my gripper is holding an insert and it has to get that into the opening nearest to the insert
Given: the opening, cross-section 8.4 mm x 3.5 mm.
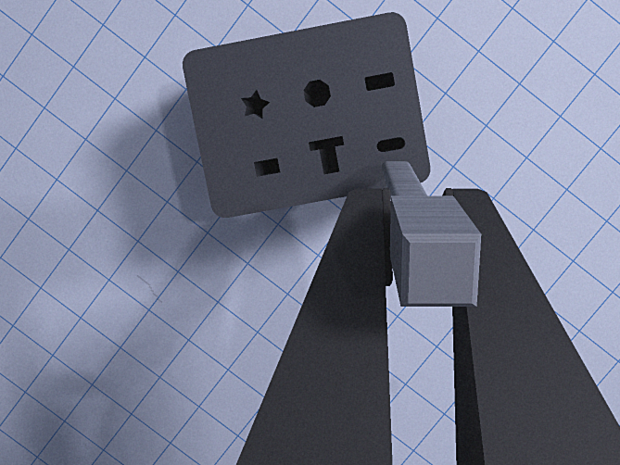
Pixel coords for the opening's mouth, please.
(390, 144)

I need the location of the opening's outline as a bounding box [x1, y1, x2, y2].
[376, 137, 404, 152]

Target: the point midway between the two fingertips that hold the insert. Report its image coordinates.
(416, 191)

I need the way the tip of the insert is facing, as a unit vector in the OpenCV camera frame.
[0.00, -0.25, 0.97]

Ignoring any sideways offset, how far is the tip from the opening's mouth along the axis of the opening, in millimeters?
Unclear when looking along the axis: roughly 4 to 22 mm. A side view would help.

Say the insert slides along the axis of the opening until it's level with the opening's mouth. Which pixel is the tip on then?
(394, 165)

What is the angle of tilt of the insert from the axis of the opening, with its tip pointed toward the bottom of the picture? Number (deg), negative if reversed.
-9

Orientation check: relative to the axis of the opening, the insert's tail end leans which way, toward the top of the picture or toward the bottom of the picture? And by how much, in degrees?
down, 9°

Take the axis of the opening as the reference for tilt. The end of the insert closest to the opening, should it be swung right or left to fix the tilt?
It should be swung right.

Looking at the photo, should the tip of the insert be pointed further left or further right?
It should be pointed further right.

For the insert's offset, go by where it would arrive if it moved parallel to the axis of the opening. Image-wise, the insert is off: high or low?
Low

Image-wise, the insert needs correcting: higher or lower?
Higher

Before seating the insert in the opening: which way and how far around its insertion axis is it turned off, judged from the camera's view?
clockwise 10°

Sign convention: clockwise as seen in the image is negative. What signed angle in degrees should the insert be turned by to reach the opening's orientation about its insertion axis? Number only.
10
